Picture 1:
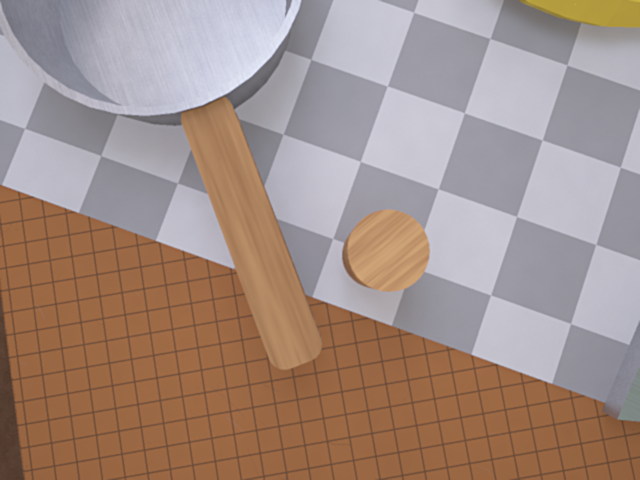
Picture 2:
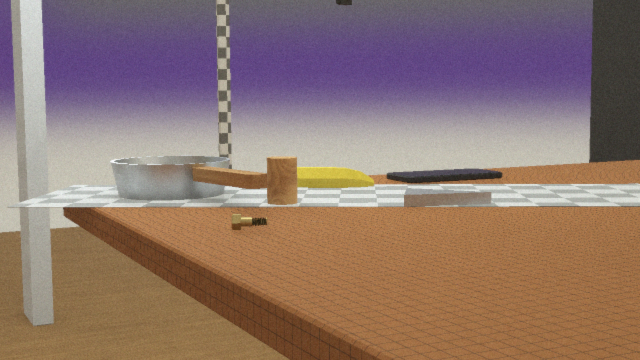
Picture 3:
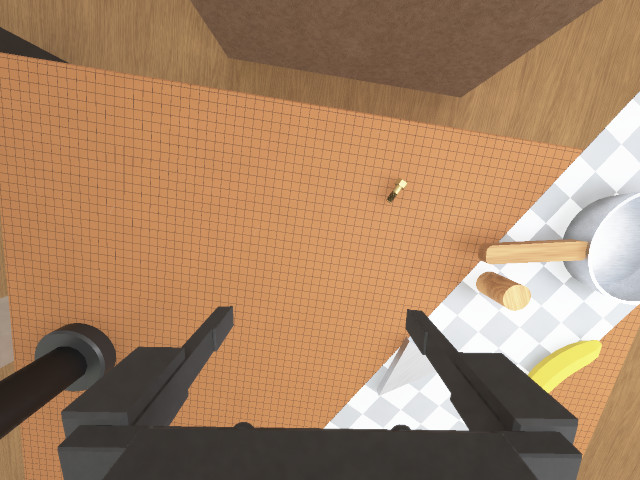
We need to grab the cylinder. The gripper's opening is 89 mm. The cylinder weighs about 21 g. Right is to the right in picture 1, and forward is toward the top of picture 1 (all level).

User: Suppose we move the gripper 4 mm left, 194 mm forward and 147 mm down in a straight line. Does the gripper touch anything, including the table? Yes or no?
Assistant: Yes
